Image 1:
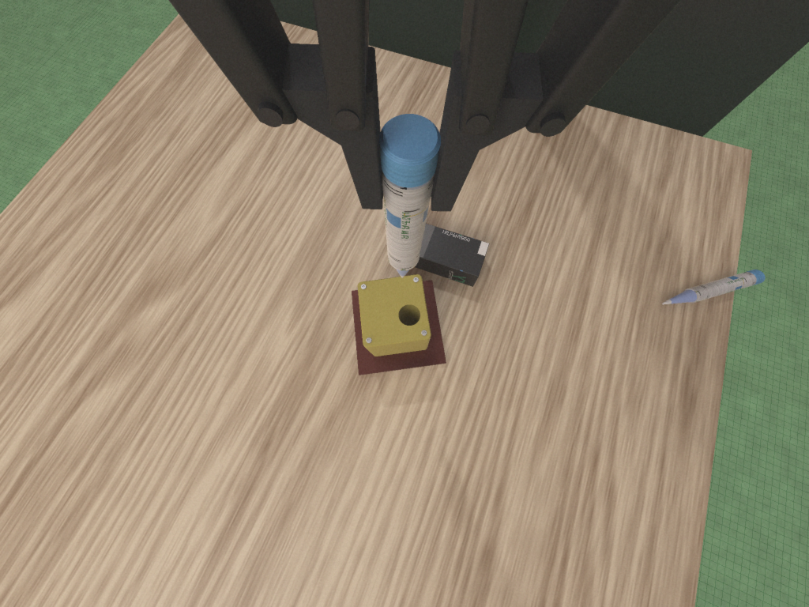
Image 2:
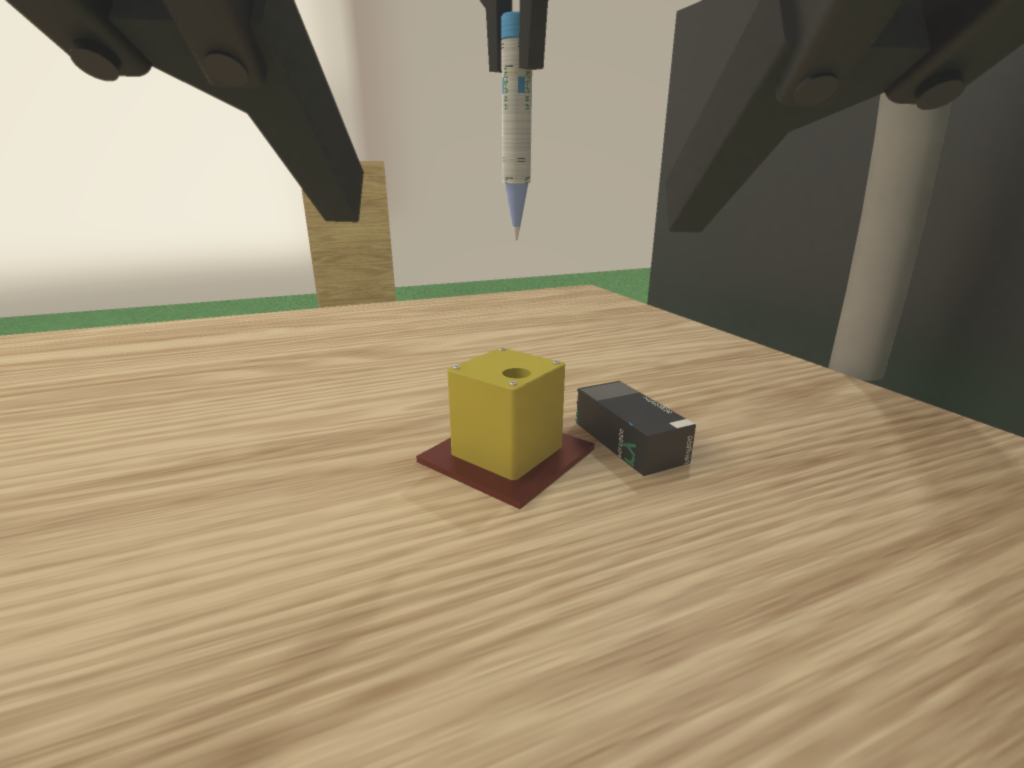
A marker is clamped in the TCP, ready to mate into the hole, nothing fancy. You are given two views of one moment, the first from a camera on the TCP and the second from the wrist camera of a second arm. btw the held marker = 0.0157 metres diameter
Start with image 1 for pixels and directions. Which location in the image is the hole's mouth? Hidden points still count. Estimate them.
[409, 315]
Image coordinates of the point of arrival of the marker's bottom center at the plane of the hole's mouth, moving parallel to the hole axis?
[405, 312]
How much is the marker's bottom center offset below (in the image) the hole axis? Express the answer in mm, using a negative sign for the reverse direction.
-2.6
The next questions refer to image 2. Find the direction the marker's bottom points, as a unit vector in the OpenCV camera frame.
[0.00, 0.90, 0.44]
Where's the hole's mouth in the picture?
[516, 373]
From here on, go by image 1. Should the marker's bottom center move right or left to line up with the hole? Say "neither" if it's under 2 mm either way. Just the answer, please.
right
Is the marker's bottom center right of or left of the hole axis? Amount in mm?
3.2 mm left
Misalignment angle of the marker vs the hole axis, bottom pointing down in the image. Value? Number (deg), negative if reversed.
-3
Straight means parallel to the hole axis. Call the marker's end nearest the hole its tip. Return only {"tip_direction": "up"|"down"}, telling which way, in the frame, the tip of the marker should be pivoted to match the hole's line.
{"tip_direction": "down"}
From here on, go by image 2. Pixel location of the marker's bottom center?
[516, 240]
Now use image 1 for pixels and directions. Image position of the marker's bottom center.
[402, 276]
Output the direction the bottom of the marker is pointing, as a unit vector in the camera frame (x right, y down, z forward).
[-0.03, 0.24, 0.97]
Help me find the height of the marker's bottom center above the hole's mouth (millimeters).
81.7
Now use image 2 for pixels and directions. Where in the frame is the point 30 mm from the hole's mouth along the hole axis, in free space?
[516, 327]
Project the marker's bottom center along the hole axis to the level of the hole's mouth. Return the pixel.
[516, 370]
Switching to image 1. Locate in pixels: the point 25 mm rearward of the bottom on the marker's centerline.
[403, 260]
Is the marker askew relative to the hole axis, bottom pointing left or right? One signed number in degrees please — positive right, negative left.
-3
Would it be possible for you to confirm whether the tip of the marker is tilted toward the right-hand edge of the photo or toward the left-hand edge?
It is tilted toward the left-hand edge.
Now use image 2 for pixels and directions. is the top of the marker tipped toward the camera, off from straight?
yes
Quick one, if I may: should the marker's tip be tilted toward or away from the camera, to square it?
Toward
